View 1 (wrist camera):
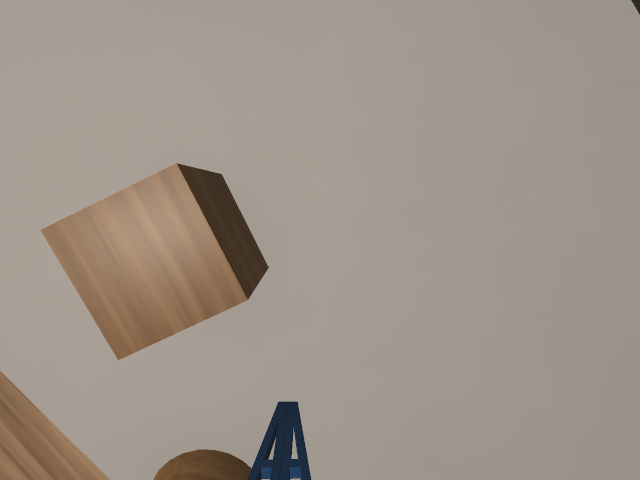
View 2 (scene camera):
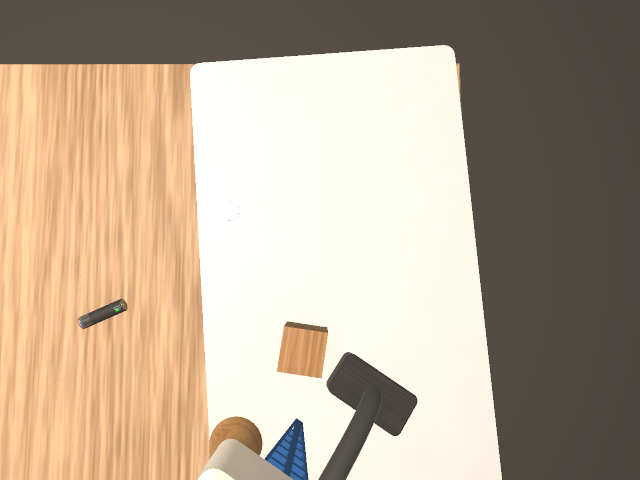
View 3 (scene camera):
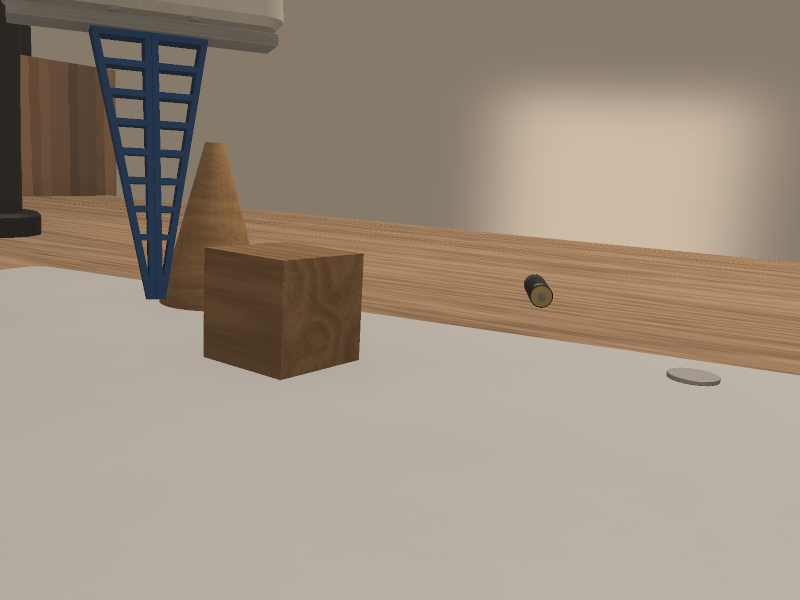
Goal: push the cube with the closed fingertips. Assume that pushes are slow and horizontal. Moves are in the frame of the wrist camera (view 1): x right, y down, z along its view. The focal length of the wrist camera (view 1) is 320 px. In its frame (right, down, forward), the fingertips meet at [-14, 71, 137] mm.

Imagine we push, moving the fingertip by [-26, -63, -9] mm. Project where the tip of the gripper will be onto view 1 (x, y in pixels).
[220, 258]

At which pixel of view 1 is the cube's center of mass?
[178, 252]

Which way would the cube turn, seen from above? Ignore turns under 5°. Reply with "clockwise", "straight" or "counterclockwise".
counterclockwise

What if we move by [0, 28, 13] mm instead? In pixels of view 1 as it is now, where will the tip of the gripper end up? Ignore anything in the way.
[290, 450]
